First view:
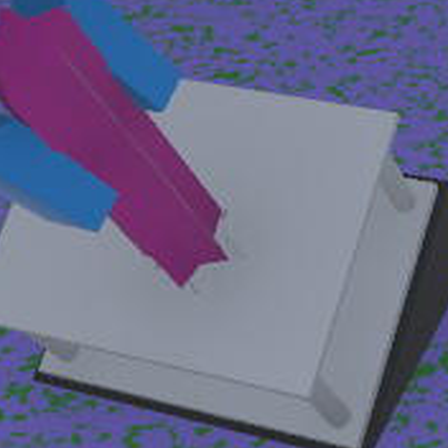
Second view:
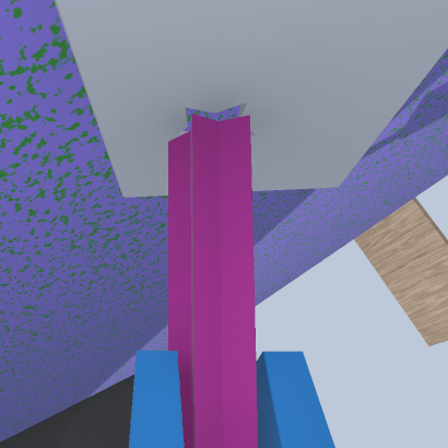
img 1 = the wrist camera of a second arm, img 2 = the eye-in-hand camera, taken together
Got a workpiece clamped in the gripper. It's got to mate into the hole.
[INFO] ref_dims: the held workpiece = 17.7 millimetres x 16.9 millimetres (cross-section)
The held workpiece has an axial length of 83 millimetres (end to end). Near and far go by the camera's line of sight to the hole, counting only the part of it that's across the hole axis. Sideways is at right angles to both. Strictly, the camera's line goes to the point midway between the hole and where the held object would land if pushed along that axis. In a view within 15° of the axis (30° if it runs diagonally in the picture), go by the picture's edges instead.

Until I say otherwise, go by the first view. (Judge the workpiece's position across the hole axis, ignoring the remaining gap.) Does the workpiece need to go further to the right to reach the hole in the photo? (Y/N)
Y
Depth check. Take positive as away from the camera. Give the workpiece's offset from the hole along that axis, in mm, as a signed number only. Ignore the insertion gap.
+1
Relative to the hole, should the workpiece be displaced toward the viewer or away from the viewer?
Toward the viewer
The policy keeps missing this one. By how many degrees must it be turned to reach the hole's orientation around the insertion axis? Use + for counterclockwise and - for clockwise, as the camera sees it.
9°
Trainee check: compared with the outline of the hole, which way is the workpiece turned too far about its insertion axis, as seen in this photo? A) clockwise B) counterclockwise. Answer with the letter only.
A
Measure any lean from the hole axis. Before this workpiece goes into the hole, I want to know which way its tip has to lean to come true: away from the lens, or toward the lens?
Toward the lens
